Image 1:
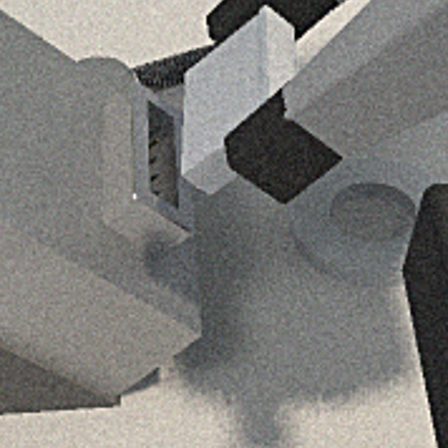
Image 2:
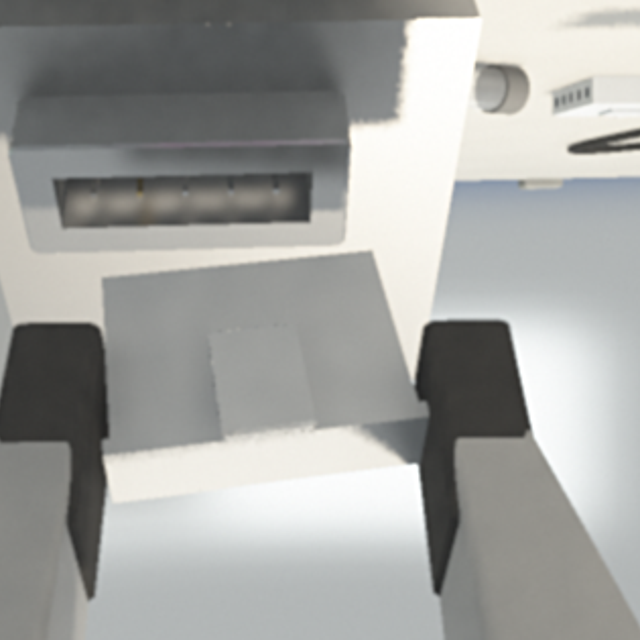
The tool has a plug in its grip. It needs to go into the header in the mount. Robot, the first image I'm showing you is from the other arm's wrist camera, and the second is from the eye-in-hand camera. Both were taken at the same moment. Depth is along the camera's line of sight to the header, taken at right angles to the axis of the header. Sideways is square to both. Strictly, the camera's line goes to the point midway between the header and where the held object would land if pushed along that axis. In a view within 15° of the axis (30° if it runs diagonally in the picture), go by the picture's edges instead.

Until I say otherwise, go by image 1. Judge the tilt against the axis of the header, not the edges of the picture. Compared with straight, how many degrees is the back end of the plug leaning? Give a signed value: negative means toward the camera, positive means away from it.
-5.2°
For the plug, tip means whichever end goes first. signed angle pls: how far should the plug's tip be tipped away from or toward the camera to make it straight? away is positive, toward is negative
-5.2°
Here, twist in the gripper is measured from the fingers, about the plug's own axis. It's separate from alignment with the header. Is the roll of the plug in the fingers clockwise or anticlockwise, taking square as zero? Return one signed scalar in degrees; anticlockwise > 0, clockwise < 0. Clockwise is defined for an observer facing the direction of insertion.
0.0
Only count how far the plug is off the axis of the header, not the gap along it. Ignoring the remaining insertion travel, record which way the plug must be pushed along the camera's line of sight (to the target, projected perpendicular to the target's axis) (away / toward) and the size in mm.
Away, 7.0 mm
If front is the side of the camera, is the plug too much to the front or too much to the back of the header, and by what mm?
Too much to the front, 7.0 mm.
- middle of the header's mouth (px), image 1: [162, 152]
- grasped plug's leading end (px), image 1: [196, 132]
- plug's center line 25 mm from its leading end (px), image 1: [279, 70]
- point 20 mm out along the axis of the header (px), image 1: [222, 100]
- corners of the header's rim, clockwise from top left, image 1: [147, 99], [173, 117], [179, 210], [149, 191]
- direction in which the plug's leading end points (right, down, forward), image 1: [-0.68, 0.49, 0.55]
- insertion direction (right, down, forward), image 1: [-0.68, 0.56, 0.48]
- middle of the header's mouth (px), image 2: [185, 201]
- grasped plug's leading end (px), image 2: [239, 285]
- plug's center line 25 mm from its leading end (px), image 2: [268, 451]
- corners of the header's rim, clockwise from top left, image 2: [51, 178], [313, 172], [311, 222], [61, 228]
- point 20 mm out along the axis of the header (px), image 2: [182, 315]
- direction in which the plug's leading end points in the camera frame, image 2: [-0.15, -0.74, 0.65]
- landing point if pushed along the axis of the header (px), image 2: [237, 212]
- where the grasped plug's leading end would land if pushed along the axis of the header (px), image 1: [156, 166]
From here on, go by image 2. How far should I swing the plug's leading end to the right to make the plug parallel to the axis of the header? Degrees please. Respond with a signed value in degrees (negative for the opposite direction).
6.1
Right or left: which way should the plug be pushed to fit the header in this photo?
It should be pushed to the left.
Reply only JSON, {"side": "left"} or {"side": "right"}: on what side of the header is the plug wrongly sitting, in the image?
{"side": "right"}
